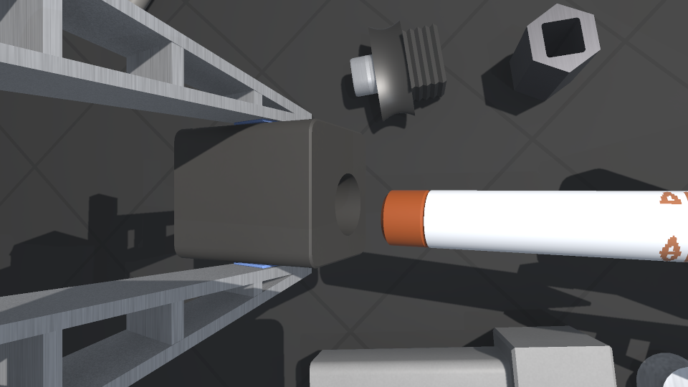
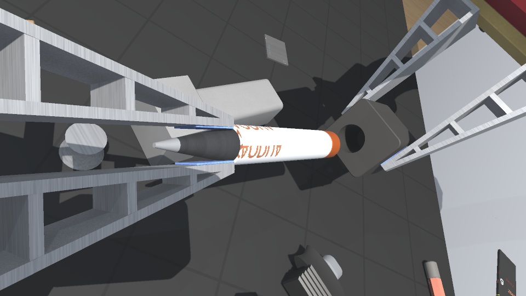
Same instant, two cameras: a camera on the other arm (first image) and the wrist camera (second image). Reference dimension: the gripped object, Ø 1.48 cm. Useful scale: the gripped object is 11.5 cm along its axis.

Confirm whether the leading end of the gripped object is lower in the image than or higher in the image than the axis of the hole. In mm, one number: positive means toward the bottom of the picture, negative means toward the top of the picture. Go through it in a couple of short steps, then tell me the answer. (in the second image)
Leading end at [328, 144], hole at [350, 138]
Gap along the axis ≈ 7.5 mm
Pushed straight in, it lands at [334, 144]
Its miss has a component of 5.6 px toward the bottom of the picture
Scale that way ≈ 1.78 px/mm
Offset = 5.6 / 1.78 = 3.1 mm
Final answer: 3.1

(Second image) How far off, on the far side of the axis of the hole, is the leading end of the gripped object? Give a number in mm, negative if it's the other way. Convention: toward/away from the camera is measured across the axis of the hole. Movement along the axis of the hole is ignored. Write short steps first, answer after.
The second image: leading end at [328, 144], hole at [350, 138]
The first image: leading end at [389, 217], hole at [348, 204]
Let g be the gap along the axis, d the offset away from the second image's camera, and s the offset downward in the second image
s ≈ 3.2 mm
In the second image it looks 12.0 mm out along the axis: 0.36 g + 0.93 d - 0.02 s = 12.0
In the first image it looks 10.9 mm out along the axis: 0.91 g + 0.33 d + 0.24 s = 10.9
Solving: g = 7.5 mm, d = 10.1 mm
Final answer: 10.1
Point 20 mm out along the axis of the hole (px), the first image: [425, 205]
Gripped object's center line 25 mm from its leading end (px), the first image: [485, 220]
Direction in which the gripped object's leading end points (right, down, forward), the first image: [-0.91, -0.01, 0.42]
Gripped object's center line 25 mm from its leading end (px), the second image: [306, 144]
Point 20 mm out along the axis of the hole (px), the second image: [336, 138]
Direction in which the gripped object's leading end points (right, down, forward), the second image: [0.58, -0.01, 0.81]
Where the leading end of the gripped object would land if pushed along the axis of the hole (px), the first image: [363, 217]
